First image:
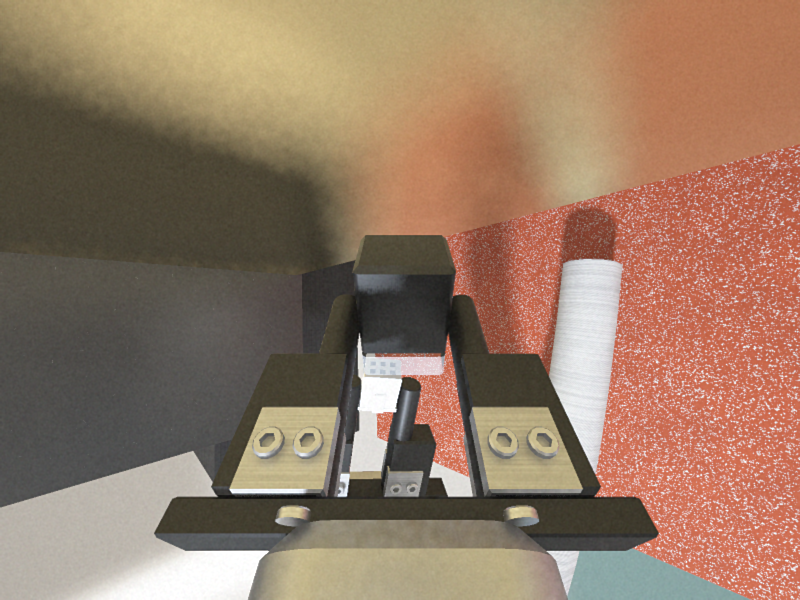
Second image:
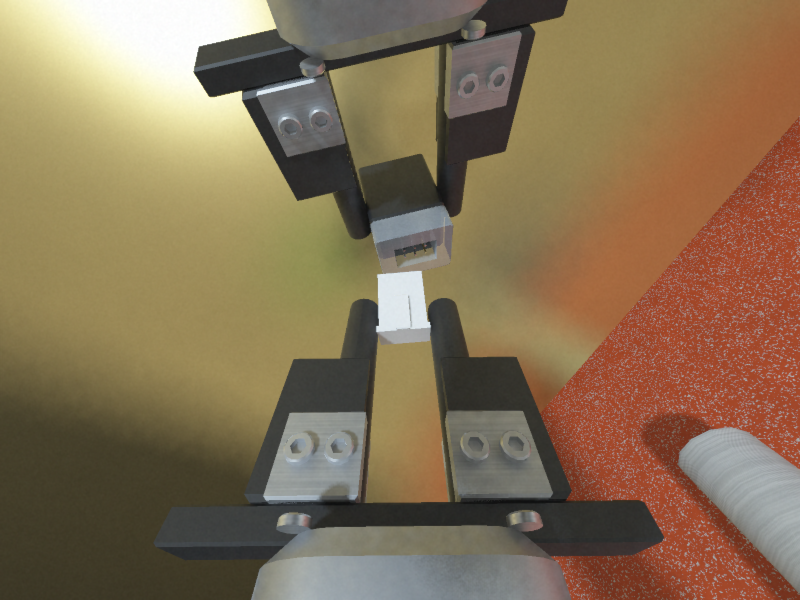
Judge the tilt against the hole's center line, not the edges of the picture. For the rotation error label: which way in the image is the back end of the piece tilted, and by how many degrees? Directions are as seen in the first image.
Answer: Left, 9°
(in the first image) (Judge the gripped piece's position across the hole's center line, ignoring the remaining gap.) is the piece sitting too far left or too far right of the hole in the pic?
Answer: too far left
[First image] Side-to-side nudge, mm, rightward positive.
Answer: 9 mm
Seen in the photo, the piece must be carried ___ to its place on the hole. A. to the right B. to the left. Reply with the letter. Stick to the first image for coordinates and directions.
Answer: A
